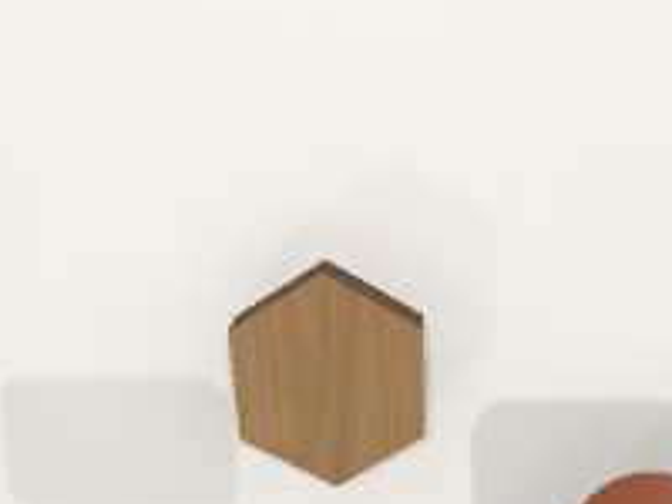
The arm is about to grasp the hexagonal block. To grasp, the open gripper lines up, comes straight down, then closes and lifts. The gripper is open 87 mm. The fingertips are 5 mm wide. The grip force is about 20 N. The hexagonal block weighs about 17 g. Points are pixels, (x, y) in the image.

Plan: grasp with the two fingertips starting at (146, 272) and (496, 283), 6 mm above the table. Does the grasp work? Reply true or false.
false
